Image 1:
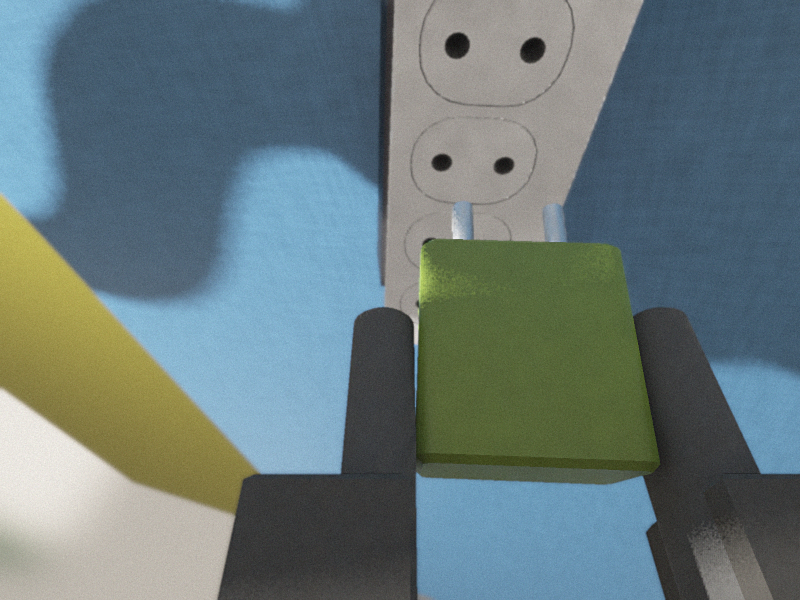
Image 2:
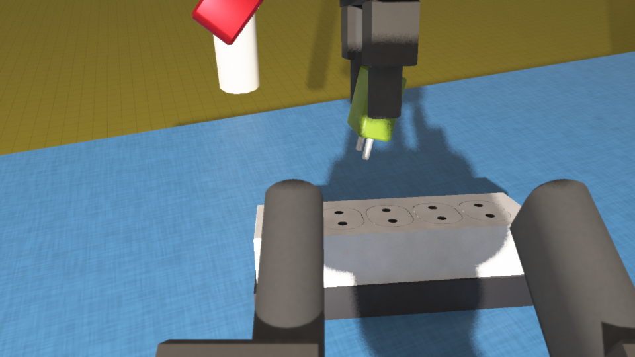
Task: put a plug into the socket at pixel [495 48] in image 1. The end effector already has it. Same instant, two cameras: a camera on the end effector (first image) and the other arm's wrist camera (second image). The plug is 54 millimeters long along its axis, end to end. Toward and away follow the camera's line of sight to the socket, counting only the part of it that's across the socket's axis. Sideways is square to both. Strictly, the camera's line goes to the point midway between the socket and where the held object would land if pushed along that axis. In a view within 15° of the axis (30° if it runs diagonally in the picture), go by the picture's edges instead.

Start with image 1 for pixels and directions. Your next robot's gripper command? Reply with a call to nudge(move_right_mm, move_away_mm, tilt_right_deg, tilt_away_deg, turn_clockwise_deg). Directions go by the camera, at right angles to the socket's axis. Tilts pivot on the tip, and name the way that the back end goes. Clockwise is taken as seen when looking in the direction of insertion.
nudge(5.4, -13.1, 7, -12, 3)

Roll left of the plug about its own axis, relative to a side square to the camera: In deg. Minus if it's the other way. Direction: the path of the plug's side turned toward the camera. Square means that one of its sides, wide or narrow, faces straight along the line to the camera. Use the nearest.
-12.8

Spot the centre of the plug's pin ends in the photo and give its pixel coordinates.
(507, 206)

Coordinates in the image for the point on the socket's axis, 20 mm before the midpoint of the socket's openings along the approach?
(505, 87)

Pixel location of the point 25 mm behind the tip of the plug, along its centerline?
(514, 312)

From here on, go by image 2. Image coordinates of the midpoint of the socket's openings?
(340, 217)

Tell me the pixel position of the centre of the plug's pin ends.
(361, 154)

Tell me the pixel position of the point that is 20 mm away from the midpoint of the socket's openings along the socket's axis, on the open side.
(340, 190)

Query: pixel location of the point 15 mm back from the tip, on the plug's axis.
(367, 132)

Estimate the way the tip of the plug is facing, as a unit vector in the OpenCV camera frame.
[-0.21, 0.93, 0.31]

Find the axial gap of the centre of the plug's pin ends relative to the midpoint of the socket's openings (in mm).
44.1

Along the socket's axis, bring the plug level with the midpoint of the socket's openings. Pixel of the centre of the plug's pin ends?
(361, 216)

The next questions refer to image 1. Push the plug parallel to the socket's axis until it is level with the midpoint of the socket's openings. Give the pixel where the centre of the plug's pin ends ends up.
(485, 102)

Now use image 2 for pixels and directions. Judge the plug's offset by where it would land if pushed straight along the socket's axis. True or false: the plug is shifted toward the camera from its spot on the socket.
False

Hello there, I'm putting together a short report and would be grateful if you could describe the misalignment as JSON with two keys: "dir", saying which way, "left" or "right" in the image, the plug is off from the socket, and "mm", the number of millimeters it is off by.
{"dir": "right", "mm": 13.9}

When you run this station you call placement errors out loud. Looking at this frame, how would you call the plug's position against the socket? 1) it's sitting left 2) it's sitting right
2
